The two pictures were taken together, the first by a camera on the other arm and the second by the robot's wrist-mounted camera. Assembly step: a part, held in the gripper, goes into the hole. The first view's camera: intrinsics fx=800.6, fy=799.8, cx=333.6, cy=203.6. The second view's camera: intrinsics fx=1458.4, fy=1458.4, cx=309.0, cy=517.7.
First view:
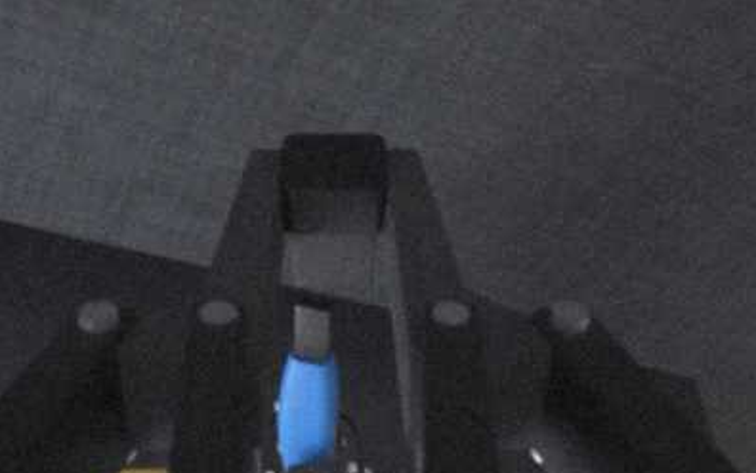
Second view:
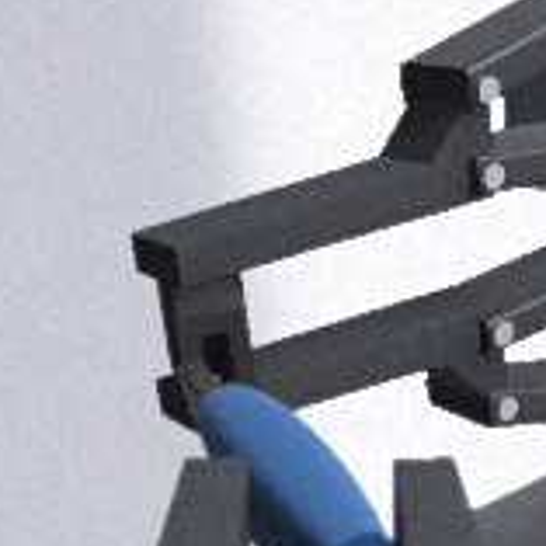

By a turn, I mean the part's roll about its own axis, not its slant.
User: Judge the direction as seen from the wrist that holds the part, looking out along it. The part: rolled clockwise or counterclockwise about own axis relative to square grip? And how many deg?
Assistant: 19° counterclockwise
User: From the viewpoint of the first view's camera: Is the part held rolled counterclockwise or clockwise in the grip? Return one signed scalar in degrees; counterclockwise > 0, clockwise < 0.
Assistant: -19
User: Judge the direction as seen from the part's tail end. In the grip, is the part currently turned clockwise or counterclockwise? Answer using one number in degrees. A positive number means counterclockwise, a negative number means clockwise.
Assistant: 19
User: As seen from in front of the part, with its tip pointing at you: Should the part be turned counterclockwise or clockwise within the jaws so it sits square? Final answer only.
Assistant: counterclockwise
